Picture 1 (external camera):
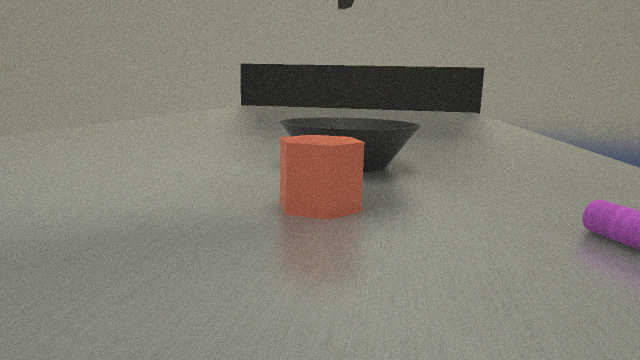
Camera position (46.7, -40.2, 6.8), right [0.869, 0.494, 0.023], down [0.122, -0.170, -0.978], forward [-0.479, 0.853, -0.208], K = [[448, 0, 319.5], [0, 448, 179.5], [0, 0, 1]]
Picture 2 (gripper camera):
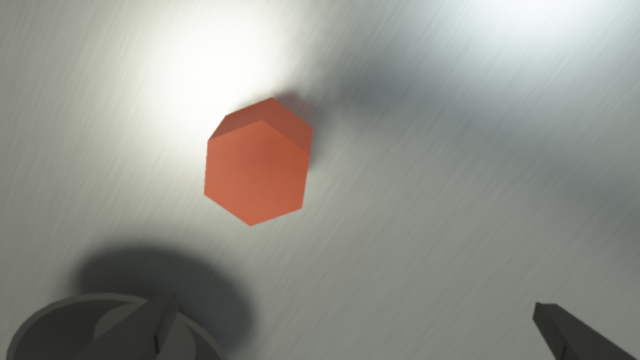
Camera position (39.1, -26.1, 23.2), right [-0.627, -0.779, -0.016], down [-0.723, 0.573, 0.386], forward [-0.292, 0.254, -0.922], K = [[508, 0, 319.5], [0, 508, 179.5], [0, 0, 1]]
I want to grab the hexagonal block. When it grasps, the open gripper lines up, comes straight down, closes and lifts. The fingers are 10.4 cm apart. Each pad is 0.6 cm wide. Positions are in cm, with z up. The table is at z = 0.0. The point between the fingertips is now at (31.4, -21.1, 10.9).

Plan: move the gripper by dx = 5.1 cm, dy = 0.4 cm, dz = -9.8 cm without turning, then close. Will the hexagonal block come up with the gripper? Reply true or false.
false

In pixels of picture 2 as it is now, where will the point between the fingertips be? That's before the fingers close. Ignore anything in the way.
(266, 100)
